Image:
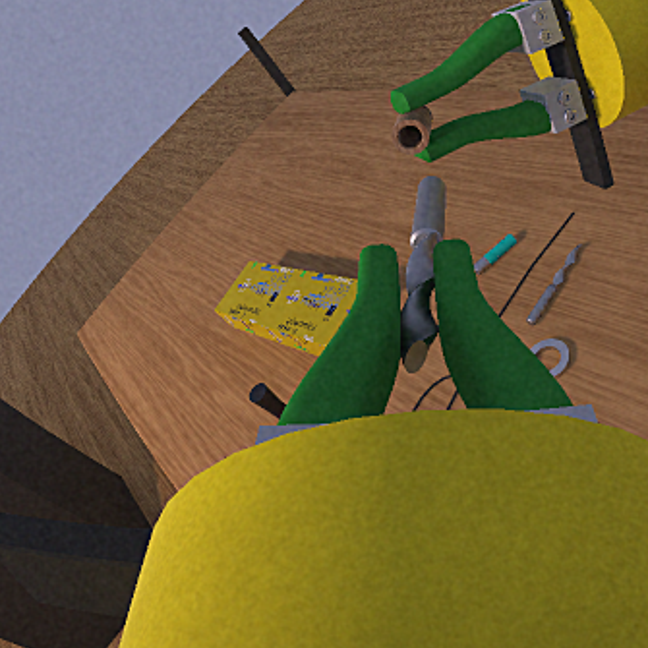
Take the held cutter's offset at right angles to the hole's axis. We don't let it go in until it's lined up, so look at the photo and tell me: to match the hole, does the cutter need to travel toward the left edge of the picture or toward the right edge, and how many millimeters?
Toward the left edge, 9.9 mm
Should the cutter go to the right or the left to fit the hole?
It should go to the left.
